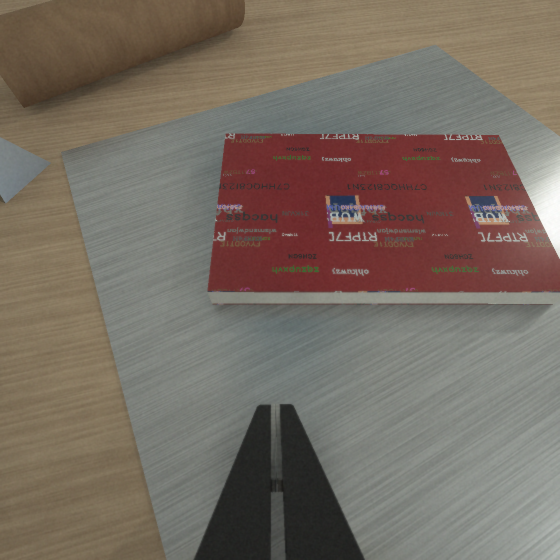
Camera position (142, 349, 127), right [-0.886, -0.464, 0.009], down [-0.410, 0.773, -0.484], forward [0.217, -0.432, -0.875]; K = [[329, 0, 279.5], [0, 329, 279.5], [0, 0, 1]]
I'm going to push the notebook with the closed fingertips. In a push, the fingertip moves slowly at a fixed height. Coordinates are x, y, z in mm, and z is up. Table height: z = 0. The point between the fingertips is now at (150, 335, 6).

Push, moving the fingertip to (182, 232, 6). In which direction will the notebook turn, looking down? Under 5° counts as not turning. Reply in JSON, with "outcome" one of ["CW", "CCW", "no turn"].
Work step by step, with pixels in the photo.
The push goes from (275, 408) to (315, 184).
In the photo, it goes mostly up.
The center of mass is at (371, 210).
The push's line passes left of the center of mass.
Pushing up, left of the center of mass, turns it clockwise.
Answer: {"outcome": "CW"}
